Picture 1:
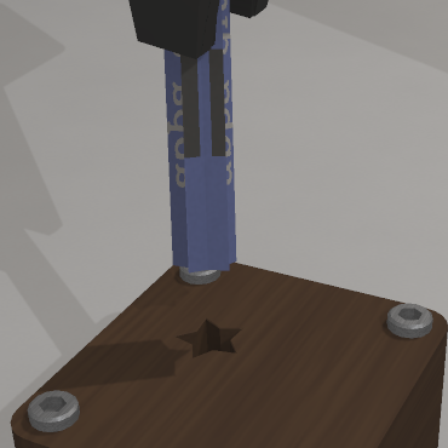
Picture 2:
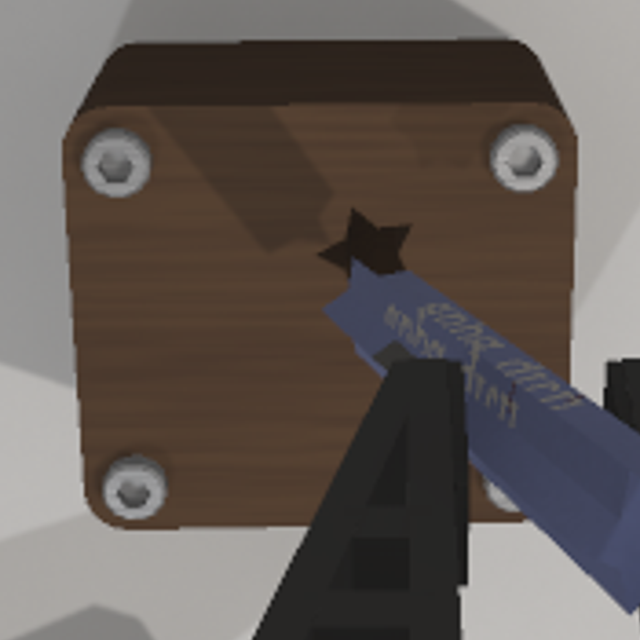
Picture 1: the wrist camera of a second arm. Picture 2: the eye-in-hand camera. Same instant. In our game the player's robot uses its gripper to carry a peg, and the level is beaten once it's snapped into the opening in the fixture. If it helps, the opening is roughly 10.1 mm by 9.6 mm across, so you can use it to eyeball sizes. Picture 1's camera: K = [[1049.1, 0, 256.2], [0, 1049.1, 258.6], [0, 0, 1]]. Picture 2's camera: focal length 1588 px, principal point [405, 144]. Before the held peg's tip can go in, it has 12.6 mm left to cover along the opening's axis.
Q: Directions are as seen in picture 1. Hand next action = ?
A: Swing the peg's back end 18° to the near side, pivoting on its tip. Then guide it straight in.
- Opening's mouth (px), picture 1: [210, 338]
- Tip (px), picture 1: [205, 265]
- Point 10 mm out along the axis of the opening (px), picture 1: [207, 280]
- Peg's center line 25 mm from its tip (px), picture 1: [199, 87]
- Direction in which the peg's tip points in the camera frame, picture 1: [0.02, 0.97, 0.22]
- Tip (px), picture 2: [370, 304]
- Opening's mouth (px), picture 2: [368, 254]
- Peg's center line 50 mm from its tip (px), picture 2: [600, 496]
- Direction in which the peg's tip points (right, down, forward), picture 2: [-0.31, -0.15, 0.94]
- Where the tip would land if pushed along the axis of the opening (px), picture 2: [367, 254]
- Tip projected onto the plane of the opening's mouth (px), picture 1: [210, 338]
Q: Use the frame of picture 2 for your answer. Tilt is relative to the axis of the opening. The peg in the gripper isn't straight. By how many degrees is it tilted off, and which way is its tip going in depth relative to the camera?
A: 7°, tip away from the camera
